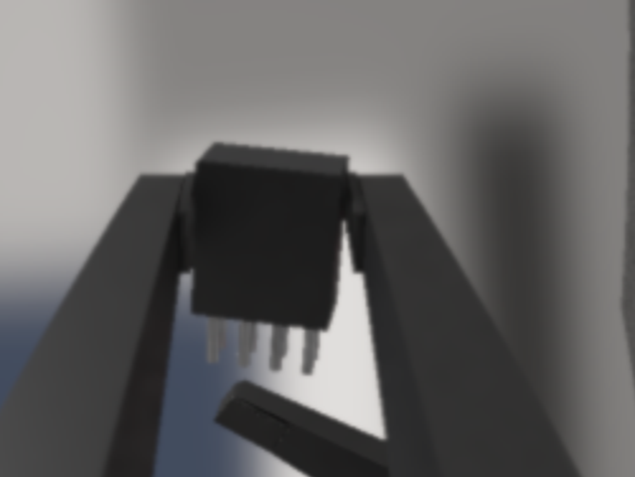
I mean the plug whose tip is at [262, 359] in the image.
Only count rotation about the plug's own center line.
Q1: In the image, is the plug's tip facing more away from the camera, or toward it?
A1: Away

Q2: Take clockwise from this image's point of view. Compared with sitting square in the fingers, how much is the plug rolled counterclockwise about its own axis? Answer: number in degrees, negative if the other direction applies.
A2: -11

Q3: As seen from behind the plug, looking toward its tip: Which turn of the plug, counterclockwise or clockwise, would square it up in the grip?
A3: Counterclockwise

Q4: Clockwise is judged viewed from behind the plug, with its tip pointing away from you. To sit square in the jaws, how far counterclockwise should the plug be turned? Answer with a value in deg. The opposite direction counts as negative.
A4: 11
